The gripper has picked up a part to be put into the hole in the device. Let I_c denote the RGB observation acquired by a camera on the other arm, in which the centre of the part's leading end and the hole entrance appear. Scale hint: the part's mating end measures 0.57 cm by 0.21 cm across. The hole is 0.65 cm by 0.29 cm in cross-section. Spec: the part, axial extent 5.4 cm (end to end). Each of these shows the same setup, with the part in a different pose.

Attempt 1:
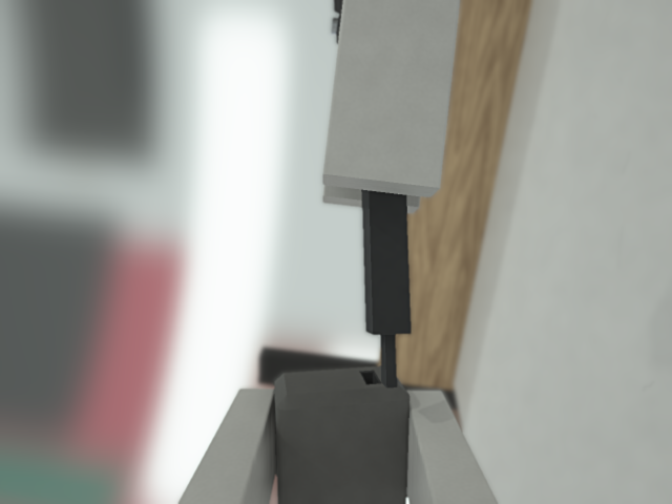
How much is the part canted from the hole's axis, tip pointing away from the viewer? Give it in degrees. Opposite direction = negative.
-15
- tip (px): (389, 385)

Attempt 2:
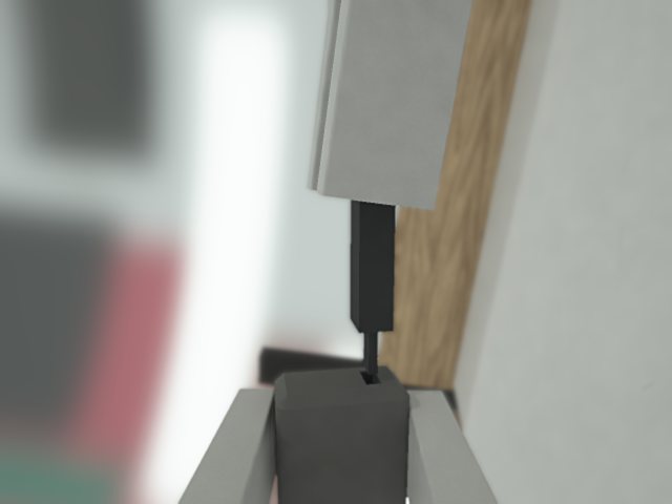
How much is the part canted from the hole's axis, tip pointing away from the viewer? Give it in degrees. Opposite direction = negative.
0
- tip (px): (370, 369)

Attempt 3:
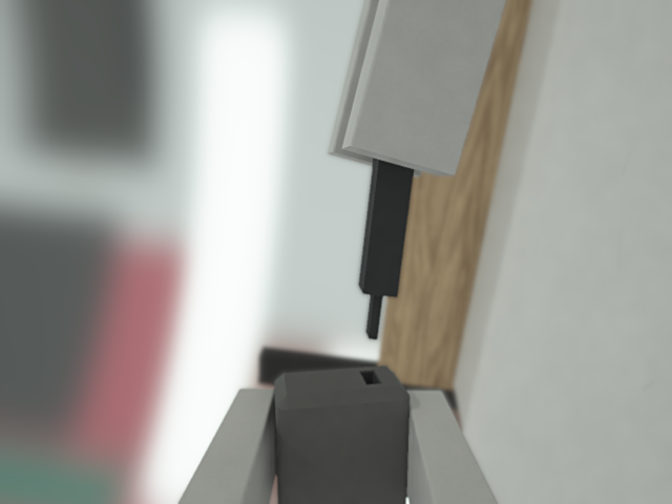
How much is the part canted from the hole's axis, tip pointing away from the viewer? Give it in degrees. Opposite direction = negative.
-4
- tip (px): (371, 336)

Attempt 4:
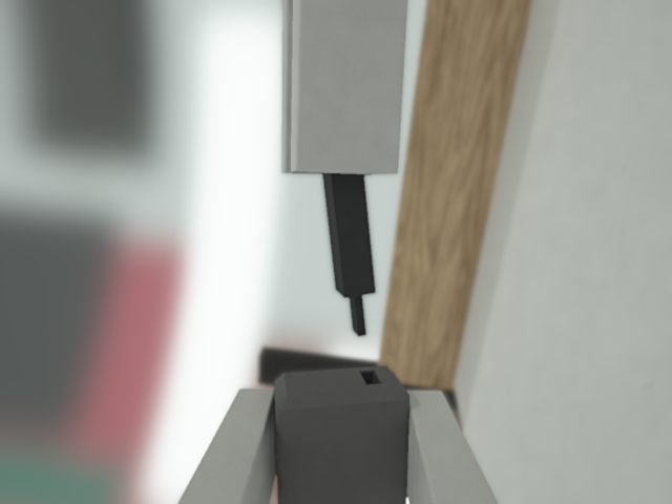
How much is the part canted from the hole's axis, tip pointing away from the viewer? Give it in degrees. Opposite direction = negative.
-1
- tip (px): (359, 332)

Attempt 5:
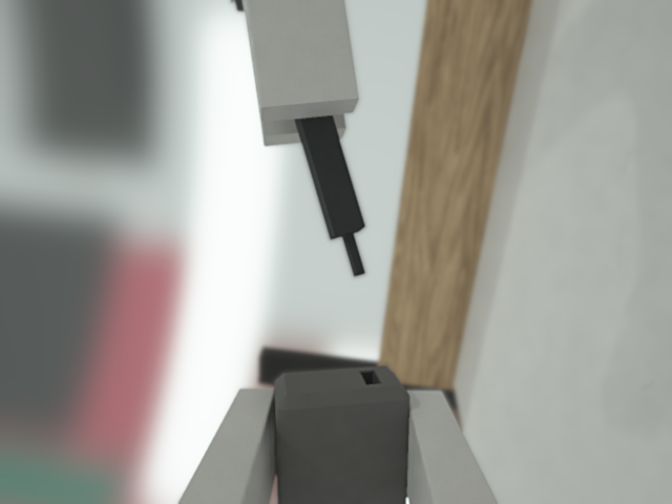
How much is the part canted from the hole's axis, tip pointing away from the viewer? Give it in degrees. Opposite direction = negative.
-13
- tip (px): (359, 275)

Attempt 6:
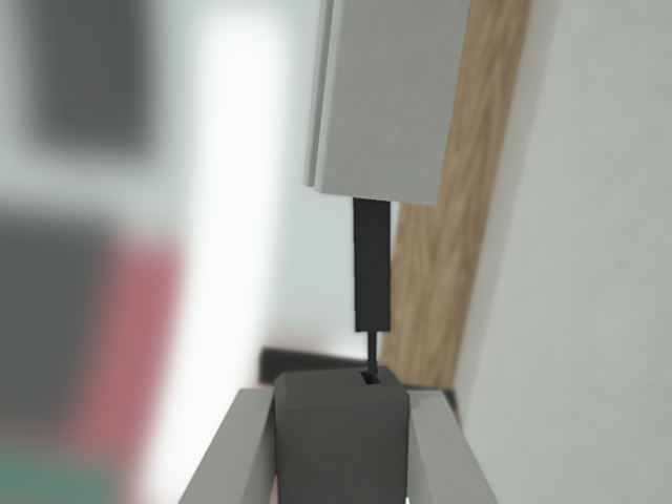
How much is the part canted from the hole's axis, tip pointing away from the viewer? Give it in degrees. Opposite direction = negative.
1
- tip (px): (372, 369)

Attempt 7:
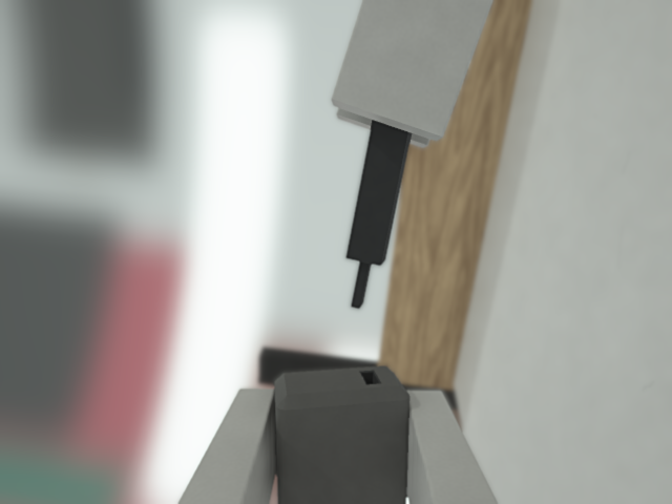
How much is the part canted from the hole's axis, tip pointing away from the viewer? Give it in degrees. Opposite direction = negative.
-3
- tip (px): (357, 305)

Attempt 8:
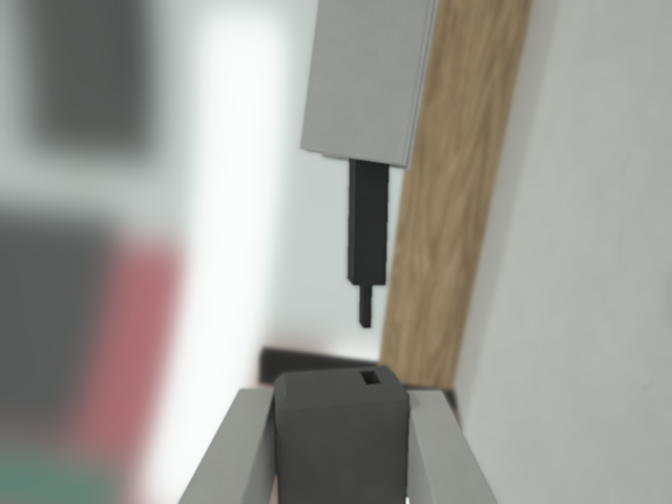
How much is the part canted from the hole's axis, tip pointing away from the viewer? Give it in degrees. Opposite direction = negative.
-4
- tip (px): (364, 325)
